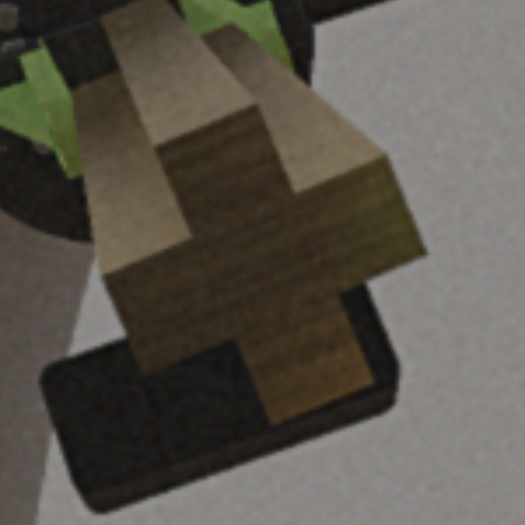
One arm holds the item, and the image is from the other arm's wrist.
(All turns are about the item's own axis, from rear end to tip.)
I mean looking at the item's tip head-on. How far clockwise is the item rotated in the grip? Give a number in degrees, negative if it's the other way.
-5

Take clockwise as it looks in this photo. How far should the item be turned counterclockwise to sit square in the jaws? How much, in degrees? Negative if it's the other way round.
-5
